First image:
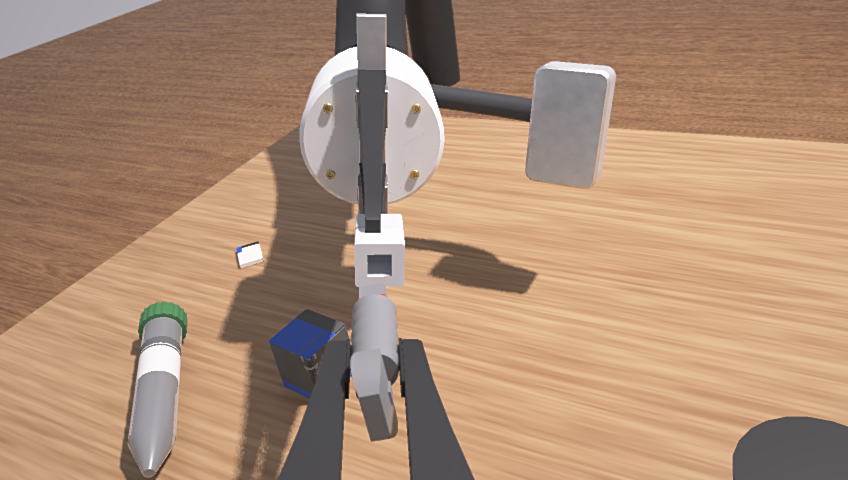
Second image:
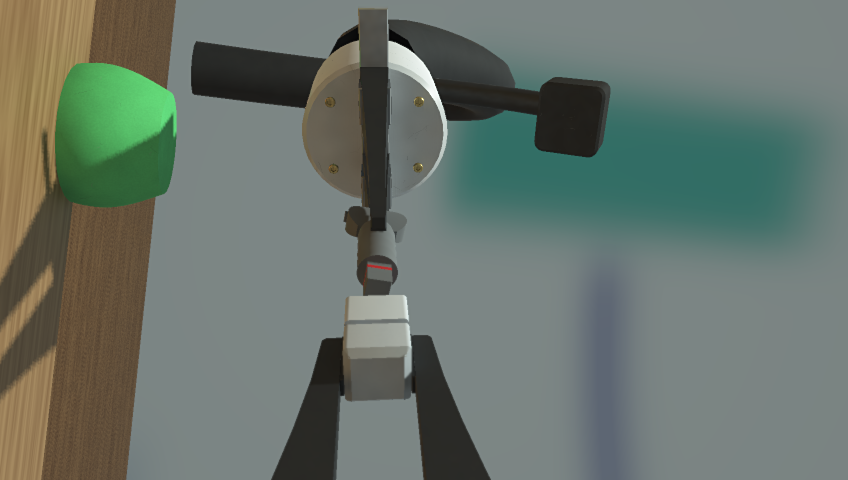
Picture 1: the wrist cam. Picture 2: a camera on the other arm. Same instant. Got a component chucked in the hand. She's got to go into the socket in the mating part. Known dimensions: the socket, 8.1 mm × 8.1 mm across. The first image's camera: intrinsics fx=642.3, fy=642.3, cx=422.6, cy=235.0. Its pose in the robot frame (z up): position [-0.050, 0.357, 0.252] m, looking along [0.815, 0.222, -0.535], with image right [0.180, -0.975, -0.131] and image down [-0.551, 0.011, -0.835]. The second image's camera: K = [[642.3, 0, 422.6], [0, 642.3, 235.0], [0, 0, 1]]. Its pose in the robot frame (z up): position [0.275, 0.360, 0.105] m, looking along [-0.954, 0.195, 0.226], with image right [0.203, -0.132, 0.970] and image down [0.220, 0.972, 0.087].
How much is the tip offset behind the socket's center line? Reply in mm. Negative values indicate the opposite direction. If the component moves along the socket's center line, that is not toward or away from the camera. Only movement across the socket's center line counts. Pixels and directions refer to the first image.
-0.5
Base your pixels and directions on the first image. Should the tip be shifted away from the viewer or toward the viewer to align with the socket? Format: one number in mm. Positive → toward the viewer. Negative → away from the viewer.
-0.5
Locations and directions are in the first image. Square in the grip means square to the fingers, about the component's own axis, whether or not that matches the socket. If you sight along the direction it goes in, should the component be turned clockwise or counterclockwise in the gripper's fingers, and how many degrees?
Clockwise, 11.5 degrees
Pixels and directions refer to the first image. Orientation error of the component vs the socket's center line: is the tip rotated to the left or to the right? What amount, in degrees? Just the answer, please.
0.0°
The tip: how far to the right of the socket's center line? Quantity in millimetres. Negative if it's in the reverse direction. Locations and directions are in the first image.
-1.8
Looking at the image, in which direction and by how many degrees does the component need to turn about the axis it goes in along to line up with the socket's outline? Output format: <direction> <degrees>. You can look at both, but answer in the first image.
clockwise 11.5
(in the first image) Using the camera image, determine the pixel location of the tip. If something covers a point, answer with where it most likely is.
(374, 294)
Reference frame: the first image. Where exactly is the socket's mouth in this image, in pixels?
(379, 265)
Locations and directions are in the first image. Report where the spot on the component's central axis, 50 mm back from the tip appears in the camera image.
(375, 411)
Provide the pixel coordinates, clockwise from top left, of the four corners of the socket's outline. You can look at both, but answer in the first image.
(367, 254), (392, 254), (392, 276), (367, 276)
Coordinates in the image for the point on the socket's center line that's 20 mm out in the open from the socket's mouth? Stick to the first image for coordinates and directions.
(380, 299)
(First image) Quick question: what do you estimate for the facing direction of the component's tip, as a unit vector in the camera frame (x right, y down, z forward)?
[-0.07, -0.45, 0.89]
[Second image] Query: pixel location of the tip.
(377, 290)
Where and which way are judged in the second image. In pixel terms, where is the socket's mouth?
(376, 320)
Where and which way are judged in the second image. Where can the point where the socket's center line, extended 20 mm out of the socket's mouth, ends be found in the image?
(375, 282)
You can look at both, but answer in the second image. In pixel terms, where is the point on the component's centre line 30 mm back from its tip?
(376, 242)
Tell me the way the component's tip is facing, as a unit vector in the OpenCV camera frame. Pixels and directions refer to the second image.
[0.08, 0.46, -0.89]
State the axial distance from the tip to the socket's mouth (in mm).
18.3 mm
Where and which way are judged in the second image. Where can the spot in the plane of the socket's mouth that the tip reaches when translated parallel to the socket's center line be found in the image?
(378, 326)
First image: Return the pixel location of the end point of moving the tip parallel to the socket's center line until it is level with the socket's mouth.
(374, 264)
